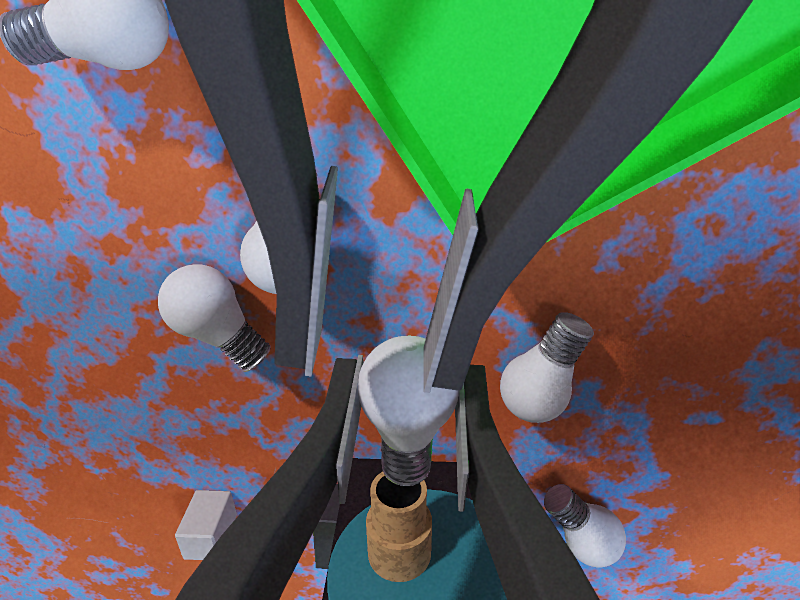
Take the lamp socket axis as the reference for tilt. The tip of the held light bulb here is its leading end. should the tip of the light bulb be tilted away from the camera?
no
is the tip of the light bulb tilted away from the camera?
yes
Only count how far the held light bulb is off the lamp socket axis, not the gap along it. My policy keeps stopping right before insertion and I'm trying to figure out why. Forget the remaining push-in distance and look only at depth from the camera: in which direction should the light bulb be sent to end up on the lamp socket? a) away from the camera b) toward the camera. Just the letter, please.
a
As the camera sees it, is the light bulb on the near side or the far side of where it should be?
the near side
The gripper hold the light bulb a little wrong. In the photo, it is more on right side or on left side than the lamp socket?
Right side
